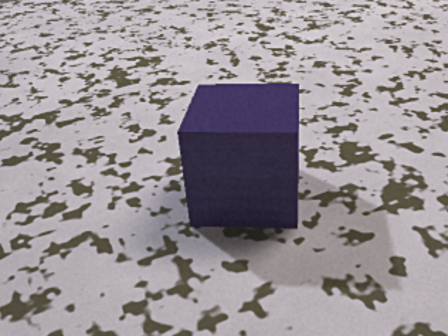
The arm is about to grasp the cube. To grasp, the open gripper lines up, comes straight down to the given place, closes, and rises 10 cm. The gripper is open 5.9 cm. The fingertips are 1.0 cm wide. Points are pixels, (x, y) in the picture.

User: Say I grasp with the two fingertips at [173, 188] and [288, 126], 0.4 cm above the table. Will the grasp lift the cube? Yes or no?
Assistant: No
